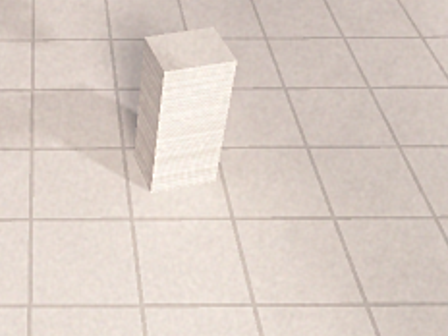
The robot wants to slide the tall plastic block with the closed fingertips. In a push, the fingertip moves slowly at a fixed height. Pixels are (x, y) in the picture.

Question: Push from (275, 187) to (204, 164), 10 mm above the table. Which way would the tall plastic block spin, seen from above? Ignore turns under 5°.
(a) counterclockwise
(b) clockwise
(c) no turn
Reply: c
